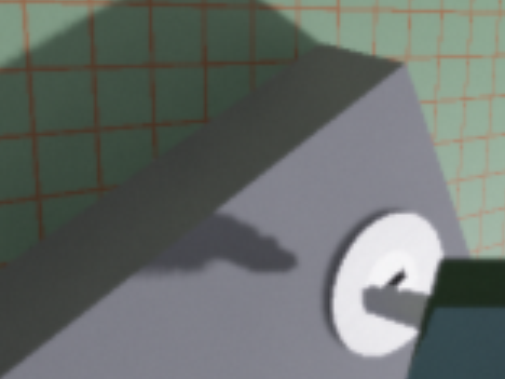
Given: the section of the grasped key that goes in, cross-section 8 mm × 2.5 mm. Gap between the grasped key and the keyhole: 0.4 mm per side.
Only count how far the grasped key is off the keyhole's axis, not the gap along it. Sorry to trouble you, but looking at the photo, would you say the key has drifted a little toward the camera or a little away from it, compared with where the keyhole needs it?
toward
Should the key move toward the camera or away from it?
away
